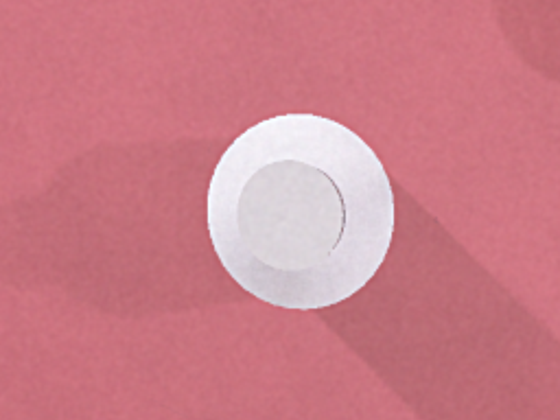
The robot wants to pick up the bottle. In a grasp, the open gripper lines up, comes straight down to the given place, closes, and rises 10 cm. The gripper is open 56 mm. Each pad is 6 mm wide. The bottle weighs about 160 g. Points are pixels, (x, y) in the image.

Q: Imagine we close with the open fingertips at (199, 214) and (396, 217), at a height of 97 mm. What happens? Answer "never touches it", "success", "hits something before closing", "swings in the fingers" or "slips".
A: success
